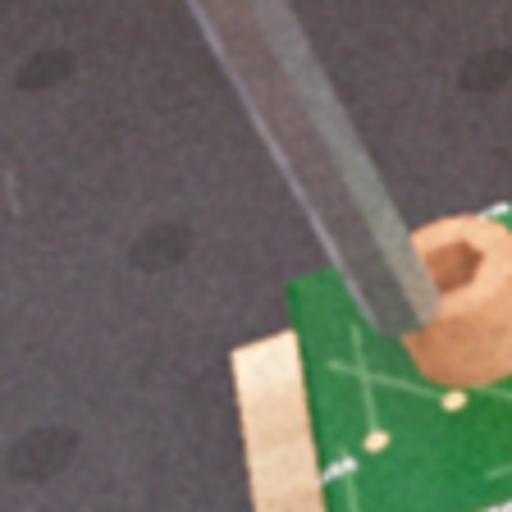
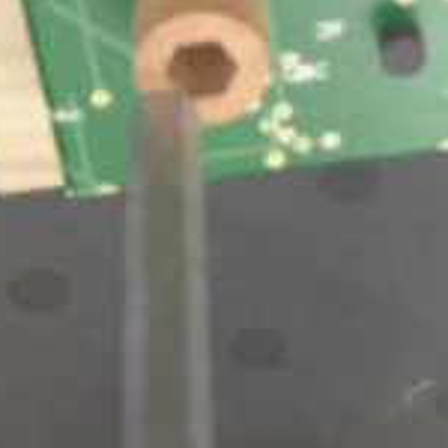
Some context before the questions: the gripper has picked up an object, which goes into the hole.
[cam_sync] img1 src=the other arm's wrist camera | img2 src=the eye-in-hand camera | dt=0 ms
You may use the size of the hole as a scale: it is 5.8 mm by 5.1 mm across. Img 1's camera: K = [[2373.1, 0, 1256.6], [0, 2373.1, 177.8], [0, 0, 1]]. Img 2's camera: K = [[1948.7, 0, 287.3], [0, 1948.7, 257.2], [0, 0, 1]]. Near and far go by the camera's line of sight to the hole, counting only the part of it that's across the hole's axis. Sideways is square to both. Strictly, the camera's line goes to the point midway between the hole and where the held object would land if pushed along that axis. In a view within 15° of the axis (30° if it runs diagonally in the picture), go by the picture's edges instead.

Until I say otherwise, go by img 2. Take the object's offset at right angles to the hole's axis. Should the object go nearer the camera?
Yes
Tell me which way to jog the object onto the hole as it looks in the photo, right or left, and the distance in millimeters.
Right, 2.9 millimeters
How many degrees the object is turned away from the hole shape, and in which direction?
8° clockwise
